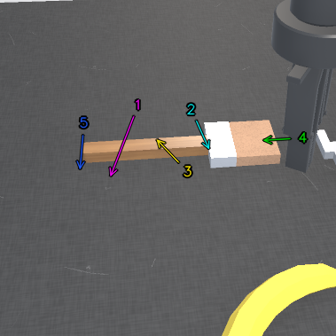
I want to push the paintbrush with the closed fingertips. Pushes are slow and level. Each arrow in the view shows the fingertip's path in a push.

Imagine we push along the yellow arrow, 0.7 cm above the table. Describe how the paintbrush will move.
It slides, and turns clockwise by about 20° (seen from above).
